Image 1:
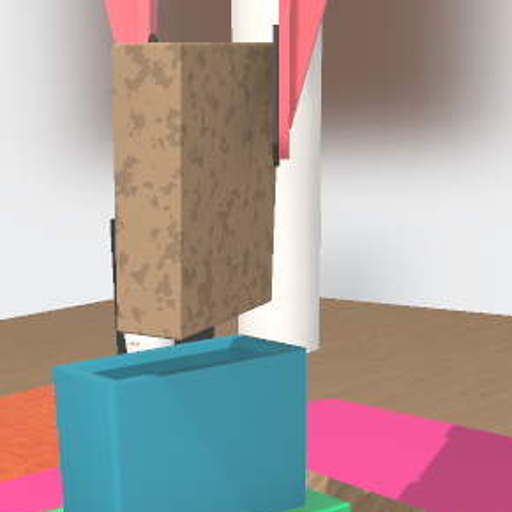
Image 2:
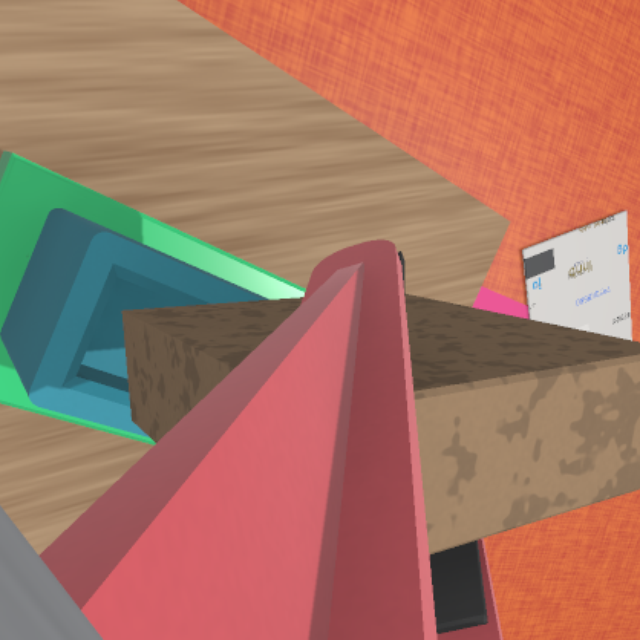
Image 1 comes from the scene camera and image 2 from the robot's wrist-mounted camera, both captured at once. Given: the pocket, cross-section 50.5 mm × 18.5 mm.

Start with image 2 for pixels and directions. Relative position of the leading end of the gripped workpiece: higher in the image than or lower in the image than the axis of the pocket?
Higher
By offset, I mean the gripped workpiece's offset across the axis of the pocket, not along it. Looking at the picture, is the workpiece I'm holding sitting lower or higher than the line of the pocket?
higher
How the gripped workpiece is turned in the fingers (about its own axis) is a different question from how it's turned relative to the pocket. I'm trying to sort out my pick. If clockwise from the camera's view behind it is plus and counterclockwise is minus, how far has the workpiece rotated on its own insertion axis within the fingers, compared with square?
24°
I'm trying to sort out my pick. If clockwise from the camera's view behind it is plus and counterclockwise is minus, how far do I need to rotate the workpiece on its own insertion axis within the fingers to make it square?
-24°
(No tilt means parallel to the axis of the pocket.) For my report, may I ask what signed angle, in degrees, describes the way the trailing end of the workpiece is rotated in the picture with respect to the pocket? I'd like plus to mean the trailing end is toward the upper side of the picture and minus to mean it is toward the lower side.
+3°
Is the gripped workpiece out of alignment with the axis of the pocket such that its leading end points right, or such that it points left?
Left
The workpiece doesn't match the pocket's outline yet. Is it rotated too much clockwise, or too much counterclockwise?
It's rotated too much counterclockwise.
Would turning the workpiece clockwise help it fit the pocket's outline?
Yes.
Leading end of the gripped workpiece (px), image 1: (198, 316)
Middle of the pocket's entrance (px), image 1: (180, 357)
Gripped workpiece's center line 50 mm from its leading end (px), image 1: (200, 108)
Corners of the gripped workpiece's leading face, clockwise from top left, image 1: (121, 332), (214, 296), (268, 302), (179, 340)
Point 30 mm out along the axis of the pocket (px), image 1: (176, 242)
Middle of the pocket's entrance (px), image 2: (230, 375)
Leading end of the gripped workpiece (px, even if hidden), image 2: (270, 349)
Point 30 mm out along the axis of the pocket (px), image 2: (297, 426)
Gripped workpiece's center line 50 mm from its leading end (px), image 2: (442, 421)
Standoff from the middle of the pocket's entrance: 11.7 mm
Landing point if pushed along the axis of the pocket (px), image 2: (246, 334)
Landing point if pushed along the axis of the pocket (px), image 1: (199, 361)
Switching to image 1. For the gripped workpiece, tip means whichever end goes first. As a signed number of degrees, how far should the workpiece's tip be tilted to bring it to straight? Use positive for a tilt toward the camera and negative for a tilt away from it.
+3°
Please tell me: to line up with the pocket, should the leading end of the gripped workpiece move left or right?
Left
